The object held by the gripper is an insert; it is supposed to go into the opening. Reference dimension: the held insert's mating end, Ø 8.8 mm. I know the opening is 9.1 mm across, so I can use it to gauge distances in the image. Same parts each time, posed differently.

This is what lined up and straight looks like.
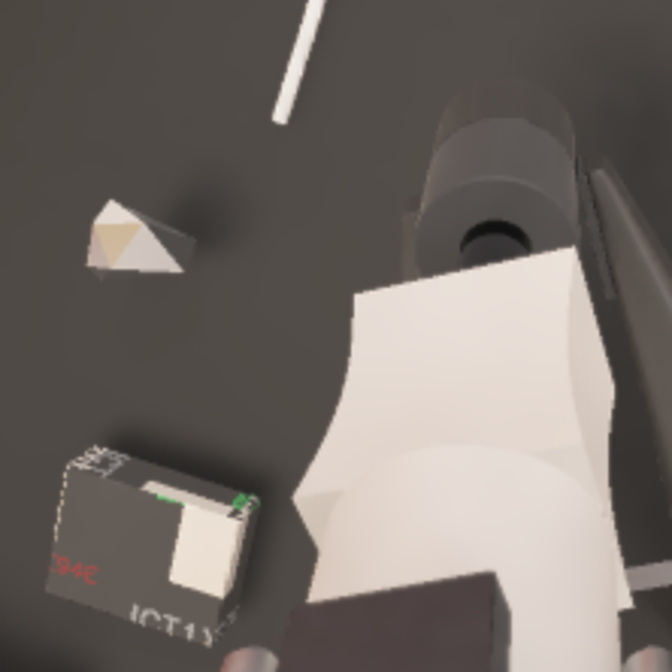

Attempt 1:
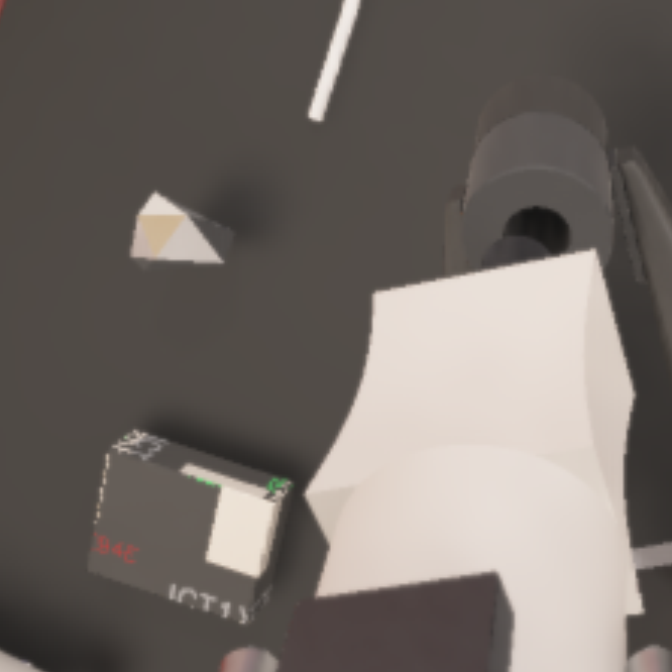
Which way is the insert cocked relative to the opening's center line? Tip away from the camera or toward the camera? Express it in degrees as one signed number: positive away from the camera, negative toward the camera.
0
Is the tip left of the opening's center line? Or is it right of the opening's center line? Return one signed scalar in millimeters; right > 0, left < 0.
-2.2
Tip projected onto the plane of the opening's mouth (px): (521, 217)

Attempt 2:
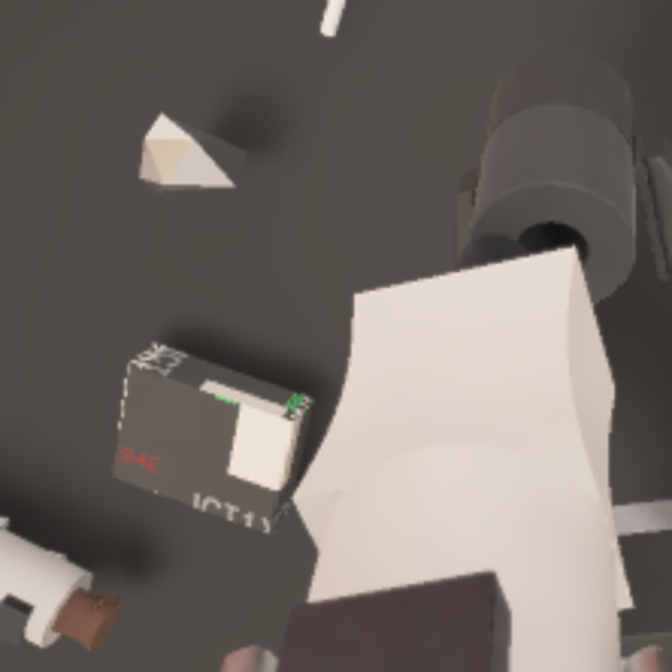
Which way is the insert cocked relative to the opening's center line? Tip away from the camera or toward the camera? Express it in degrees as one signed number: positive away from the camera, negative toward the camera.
9
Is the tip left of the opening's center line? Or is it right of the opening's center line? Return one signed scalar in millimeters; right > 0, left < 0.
-6.6
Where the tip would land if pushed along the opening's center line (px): (497, 251)

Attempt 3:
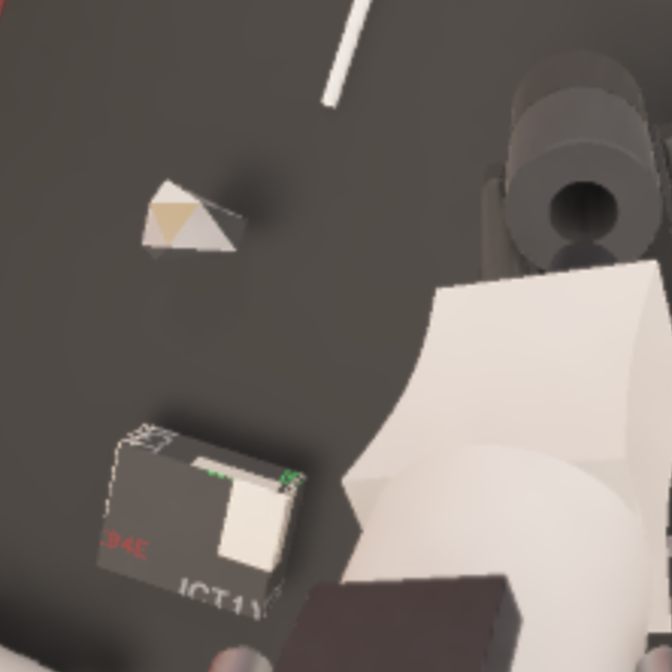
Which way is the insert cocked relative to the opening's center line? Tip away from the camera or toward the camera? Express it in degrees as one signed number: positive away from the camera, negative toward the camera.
1
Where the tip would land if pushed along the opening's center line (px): (583, 224)

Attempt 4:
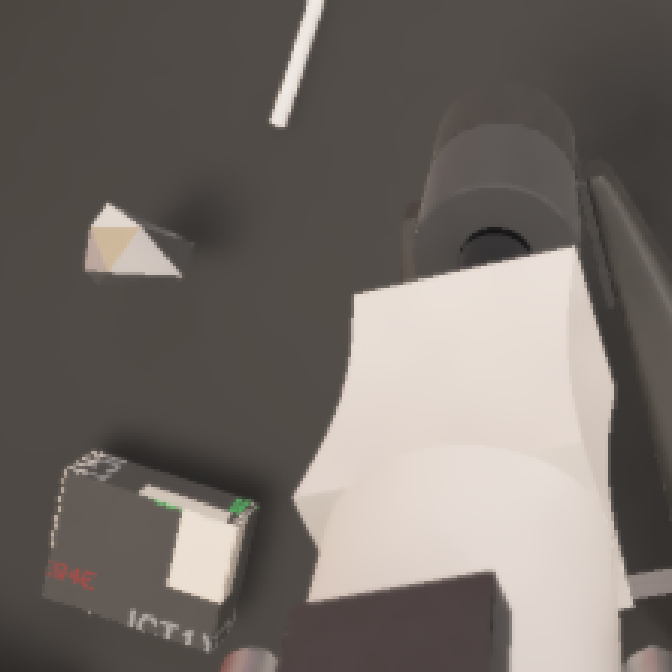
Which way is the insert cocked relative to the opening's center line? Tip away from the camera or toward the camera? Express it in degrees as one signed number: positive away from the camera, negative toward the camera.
0
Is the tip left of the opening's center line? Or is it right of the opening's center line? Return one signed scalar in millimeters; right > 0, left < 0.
0.0
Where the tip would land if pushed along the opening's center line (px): (495, 259)

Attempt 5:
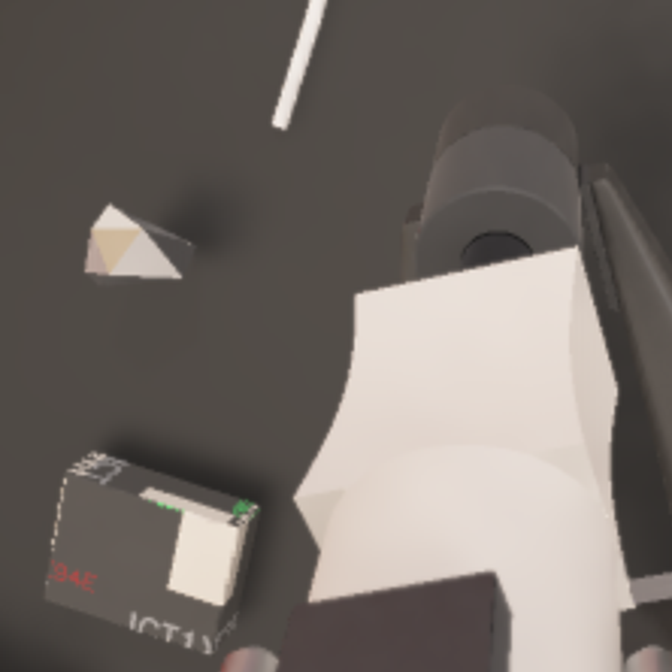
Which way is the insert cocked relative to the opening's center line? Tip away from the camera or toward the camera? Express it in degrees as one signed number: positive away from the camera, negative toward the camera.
0
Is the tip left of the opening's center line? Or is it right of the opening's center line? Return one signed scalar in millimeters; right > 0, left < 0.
0.0
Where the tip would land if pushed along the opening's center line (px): (498, 263)
